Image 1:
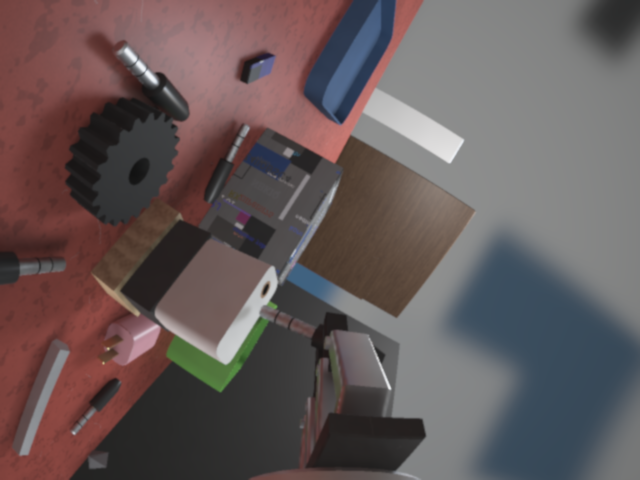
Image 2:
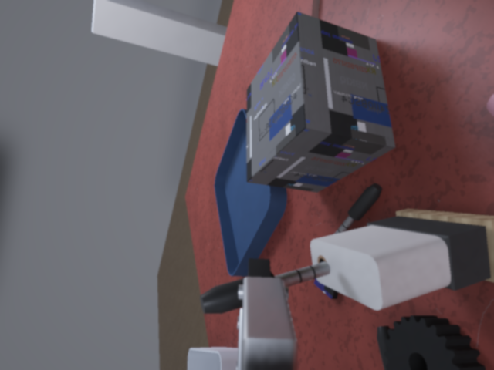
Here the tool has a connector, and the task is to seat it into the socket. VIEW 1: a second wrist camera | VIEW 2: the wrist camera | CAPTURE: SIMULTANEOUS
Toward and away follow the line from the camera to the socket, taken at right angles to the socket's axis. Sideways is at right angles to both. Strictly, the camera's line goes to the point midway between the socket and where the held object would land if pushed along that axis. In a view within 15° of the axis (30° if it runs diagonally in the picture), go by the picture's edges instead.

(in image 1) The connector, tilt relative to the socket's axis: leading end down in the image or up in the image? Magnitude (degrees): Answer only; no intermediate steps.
down, 1°
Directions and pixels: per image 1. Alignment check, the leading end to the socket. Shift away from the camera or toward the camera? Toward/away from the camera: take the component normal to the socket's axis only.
away
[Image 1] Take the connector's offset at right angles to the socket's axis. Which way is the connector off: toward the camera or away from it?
Toward the camera, 2 mm.
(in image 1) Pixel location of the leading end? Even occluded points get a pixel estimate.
[261, 309]
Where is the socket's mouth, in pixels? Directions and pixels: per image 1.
[265, 289]
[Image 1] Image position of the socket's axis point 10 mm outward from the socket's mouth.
[282, 297]
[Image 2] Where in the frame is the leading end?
[328, 267]
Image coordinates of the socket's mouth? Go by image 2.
[322, 264]
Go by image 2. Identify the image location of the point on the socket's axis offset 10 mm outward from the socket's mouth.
[306, 269]
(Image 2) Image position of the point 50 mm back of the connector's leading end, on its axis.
[231, 295]
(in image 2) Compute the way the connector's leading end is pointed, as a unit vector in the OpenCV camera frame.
[0.93, -0.17, 0.34]
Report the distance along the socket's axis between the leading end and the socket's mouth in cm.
0.3 cm
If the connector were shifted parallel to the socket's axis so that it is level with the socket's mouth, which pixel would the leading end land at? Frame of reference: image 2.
[333, 266]
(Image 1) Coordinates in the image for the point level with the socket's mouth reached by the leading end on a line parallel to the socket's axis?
[255, 307]
